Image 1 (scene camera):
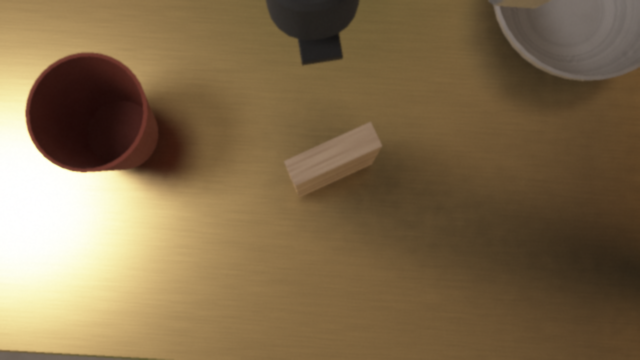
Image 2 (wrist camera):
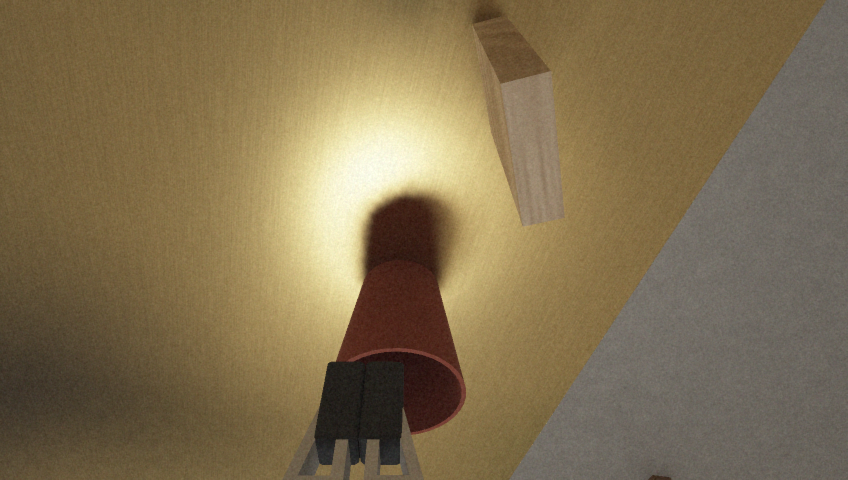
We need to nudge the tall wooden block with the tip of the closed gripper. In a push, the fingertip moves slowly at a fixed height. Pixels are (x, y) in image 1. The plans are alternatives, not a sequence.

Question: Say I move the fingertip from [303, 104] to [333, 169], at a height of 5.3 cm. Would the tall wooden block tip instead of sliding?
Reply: Yes

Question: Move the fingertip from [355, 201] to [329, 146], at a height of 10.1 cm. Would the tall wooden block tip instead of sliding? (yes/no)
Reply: yes
